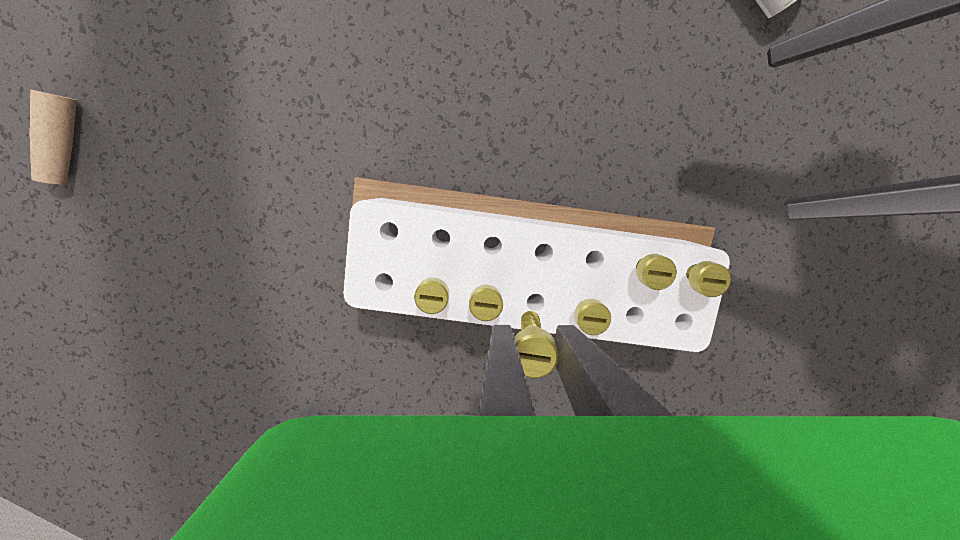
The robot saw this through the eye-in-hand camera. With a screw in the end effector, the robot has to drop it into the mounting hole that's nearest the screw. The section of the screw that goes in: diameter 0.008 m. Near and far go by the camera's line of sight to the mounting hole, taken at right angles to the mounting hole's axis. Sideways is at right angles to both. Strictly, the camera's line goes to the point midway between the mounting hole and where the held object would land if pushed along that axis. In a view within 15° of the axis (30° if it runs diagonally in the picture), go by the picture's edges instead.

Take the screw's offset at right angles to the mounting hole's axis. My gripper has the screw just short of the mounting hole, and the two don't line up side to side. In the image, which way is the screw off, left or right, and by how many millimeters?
Left, 5.3 mm
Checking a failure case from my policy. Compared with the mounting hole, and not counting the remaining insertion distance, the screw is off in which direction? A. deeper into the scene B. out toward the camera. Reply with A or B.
B
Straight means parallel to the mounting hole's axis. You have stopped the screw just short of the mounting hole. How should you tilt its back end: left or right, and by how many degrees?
Right, 5°
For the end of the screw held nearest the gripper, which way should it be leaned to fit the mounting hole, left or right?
right
